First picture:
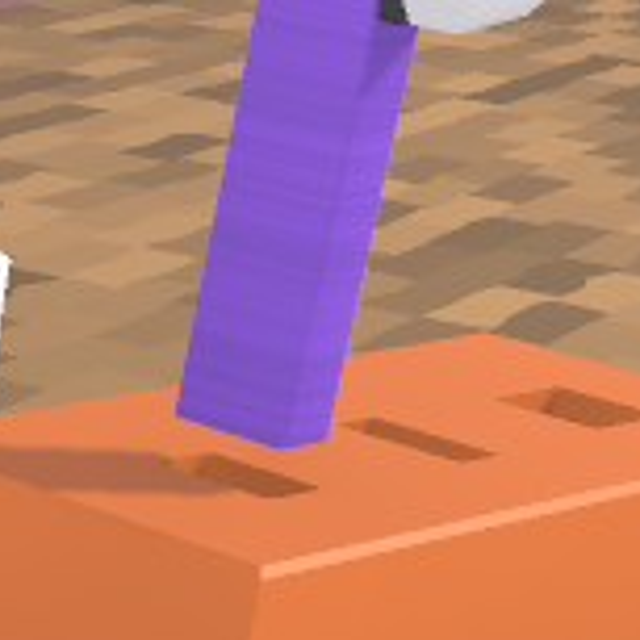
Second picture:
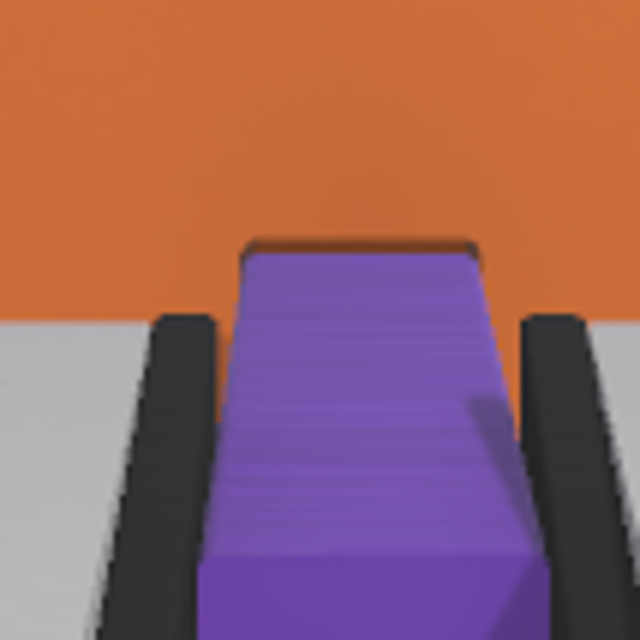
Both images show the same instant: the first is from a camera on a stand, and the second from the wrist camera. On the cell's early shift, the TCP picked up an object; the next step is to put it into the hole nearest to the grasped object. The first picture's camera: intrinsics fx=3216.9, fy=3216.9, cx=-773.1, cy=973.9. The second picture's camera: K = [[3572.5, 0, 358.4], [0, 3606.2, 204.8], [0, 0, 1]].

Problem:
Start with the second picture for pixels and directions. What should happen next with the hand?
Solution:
It's lined up and straight, so slide it straight in.
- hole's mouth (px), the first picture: (239, 475)
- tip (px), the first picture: (250, 427)
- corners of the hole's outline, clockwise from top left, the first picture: (155, 462), (209, 451), (324, 488), (269, 500)
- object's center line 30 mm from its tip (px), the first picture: (328, 56)
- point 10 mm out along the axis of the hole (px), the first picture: (263, 356)
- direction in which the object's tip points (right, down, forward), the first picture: [-0.07, 0.90, 0.43]
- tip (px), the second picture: (360, 325)
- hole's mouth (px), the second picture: (360, 314)
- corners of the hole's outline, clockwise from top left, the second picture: (239, 238), (482, 238), (481, 389), (240, 389)
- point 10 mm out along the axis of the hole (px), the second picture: (360, 354)
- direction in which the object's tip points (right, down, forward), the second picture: [-0.01, -0.15, 0.99]
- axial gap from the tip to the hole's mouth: 4 mm
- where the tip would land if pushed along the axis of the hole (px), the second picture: (360, 310)
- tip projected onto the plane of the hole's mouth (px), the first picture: (240, 475)
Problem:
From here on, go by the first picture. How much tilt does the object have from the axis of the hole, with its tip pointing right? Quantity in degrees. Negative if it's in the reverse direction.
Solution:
0
